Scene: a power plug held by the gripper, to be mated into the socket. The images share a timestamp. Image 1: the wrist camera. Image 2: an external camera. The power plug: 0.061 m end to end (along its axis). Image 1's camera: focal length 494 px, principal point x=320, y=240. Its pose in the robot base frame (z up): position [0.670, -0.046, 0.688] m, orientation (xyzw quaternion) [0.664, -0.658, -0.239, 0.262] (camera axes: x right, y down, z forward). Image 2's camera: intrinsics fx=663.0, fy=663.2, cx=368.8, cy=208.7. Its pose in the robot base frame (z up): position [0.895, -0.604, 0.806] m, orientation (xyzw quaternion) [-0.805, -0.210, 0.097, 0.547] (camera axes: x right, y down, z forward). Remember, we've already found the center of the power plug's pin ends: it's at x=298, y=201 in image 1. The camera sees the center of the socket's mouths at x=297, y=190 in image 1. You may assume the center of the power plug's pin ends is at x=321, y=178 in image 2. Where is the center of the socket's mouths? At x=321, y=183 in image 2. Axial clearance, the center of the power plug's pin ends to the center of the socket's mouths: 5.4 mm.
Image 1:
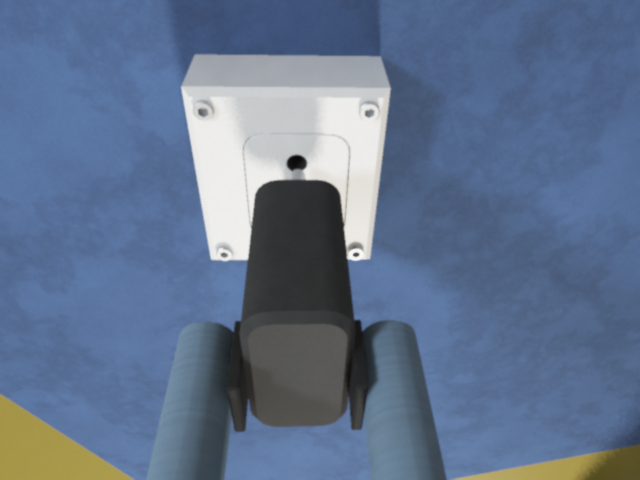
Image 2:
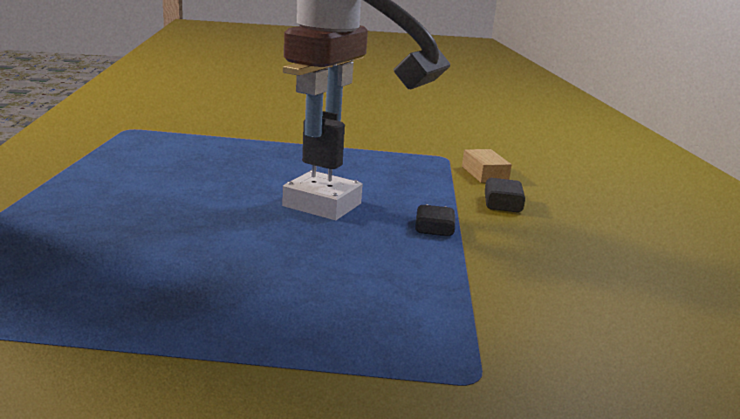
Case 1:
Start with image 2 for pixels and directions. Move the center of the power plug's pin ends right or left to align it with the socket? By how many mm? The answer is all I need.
Right, 0.4 mm
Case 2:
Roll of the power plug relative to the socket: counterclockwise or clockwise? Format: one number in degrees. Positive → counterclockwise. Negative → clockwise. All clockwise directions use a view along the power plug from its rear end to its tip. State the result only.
0
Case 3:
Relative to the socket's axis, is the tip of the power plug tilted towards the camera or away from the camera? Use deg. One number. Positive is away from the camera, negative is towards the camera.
0
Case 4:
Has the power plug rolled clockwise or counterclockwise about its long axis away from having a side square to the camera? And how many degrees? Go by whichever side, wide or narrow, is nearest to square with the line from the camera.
Clockwise, 29°
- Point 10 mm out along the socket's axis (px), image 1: x=296, y=210
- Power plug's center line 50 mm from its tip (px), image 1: x=298, y=337
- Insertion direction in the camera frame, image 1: [-0.03, -0.66, 0.75]
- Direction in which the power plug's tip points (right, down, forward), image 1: [-0.03, -0.66, 0.75]
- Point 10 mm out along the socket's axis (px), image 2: x=322, y=174
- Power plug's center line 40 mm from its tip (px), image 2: x=323, y=141
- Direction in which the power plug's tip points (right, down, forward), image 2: [-0.07, 0.92, 0.39]
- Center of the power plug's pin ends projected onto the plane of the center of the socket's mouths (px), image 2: x=321, y=183
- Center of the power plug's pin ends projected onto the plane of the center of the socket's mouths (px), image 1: x=298, y=190
